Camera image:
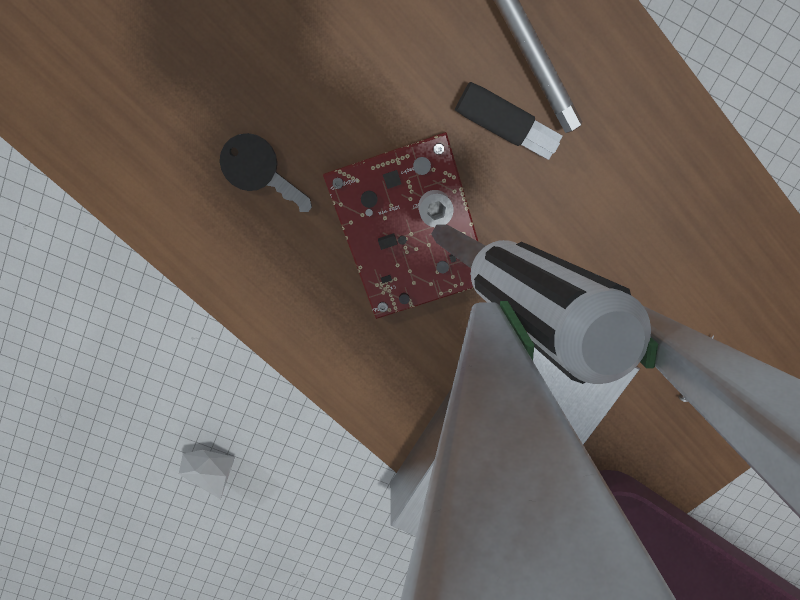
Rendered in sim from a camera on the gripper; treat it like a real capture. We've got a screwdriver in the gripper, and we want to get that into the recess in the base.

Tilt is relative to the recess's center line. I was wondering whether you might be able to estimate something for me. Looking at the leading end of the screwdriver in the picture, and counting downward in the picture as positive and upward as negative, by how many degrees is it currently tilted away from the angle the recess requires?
+4°
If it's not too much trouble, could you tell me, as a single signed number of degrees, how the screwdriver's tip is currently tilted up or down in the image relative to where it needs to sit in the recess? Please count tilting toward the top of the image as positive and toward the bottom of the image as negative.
-4°
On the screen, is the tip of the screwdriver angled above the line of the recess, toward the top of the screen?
No
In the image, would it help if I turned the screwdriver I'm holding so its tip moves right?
Yes
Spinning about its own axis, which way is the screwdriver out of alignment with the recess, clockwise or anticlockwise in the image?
It's out clockwise.
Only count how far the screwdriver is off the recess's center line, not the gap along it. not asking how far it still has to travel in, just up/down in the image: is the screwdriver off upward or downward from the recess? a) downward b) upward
a
